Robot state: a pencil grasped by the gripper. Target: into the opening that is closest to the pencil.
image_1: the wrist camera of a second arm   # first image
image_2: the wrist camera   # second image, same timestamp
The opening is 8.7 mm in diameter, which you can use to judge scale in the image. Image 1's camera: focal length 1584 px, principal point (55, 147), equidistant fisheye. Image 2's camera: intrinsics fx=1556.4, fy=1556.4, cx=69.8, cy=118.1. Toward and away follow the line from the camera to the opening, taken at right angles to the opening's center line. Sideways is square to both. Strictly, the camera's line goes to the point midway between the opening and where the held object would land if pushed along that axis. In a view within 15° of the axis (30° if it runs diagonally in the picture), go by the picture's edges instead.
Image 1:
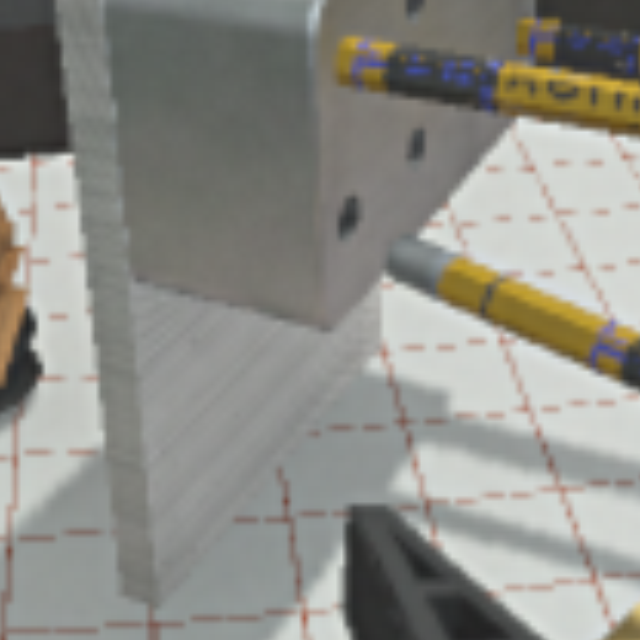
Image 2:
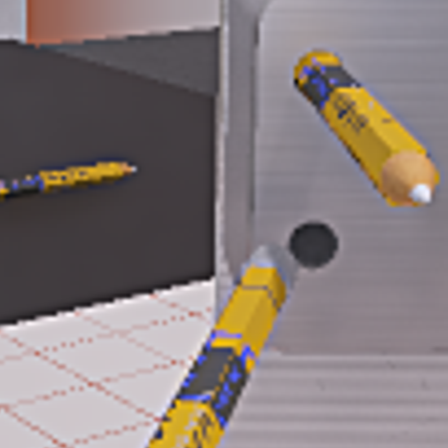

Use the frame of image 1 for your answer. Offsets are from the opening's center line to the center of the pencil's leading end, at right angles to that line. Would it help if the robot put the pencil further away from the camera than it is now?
Yes

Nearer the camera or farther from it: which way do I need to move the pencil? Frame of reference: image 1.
Farther from it.

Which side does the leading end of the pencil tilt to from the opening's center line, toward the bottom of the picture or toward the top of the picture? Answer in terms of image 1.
up

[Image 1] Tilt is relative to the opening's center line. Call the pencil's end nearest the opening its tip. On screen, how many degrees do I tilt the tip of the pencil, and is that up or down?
9.2°, down

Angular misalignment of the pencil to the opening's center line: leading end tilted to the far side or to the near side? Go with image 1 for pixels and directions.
far side

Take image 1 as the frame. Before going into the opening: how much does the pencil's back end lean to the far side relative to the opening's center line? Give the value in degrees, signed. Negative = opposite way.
-13.8
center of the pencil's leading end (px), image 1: (397, 255)
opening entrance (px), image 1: (349, 219)
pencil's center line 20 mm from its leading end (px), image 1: (492, 297)
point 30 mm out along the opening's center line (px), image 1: (511, 254)
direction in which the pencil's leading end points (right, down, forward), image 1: [-0.62, -0.29, 0.73]
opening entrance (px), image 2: (313, 245)
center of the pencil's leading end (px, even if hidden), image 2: (273, 266)
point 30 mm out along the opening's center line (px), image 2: (343, 302)
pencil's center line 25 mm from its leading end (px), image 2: (247, 317)
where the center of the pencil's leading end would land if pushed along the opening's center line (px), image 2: (263, 243)
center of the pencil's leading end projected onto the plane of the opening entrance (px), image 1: (327, 239)

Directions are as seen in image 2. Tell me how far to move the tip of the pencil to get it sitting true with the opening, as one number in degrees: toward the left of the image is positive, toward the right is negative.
15.0°

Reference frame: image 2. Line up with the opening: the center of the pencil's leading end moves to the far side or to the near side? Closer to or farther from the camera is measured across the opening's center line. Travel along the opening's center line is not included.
far side

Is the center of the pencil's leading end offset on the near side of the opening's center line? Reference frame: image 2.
yes
